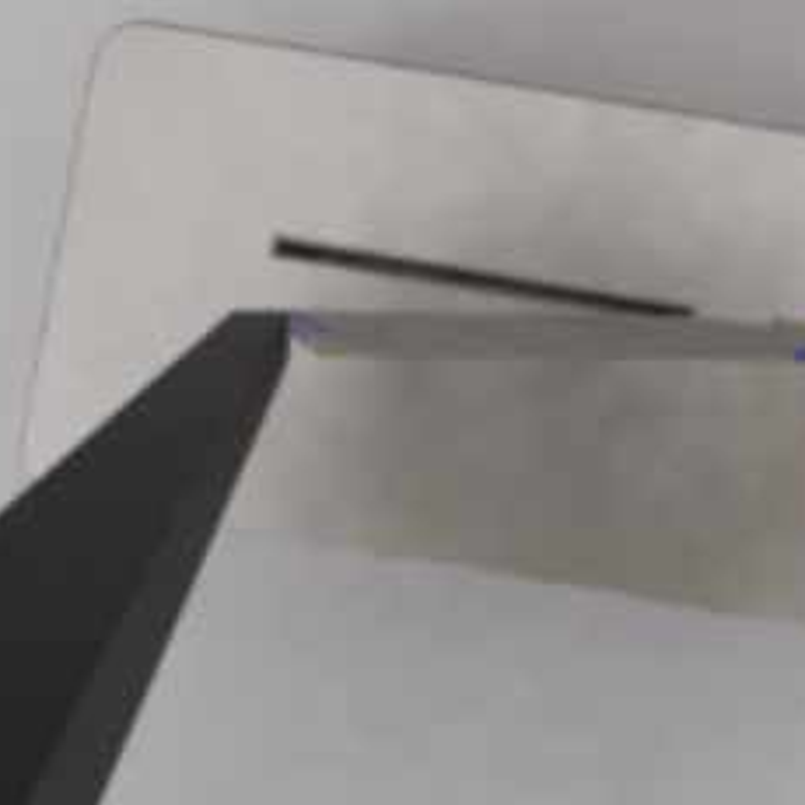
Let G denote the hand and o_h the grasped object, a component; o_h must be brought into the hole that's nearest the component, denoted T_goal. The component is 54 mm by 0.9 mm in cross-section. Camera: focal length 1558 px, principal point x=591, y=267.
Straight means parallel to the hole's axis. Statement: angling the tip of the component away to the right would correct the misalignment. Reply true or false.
true
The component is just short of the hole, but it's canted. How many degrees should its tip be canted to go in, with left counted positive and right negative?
-14°
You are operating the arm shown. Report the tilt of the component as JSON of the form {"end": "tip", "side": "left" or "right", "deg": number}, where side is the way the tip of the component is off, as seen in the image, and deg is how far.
{"end": "tip", "side": "left", "deg": 14}
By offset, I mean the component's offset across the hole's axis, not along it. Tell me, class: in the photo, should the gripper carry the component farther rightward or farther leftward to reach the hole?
It should carry it farther leftward.
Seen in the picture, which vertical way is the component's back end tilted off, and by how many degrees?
Down, 3°
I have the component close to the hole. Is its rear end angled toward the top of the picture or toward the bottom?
Bottom
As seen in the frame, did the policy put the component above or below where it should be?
Below
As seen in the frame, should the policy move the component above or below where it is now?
Above
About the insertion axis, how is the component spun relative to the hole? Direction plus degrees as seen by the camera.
CCW 9°
